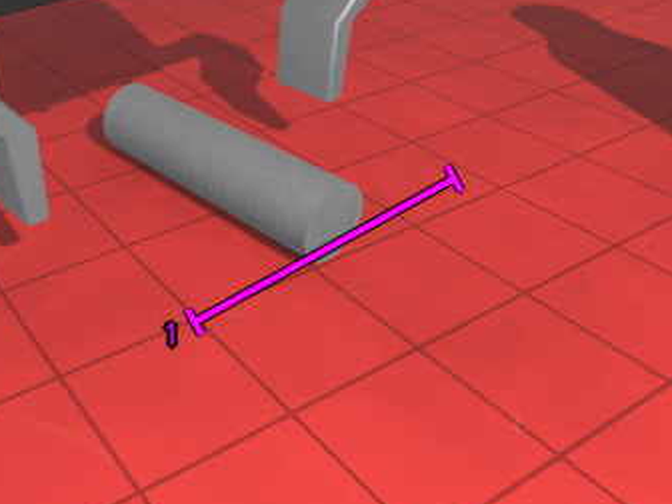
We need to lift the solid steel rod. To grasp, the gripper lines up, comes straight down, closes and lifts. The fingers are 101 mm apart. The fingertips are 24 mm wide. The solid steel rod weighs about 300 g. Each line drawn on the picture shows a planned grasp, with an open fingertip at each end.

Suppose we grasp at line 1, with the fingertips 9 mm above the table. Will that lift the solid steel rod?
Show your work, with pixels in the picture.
Open fingertips: (194, 322) and (454, 178)
Way in: clear.
The fingers overlap it by 15 mm from their tips.
Width at the pads: 22 mm
Once gripped, the pads press on it head-on.
Weight: about 300 g
Center of mass: (219, 163), 44 mm horizontally from the middle of where it's gripped
The pads can hold that.
Answer: Yes.
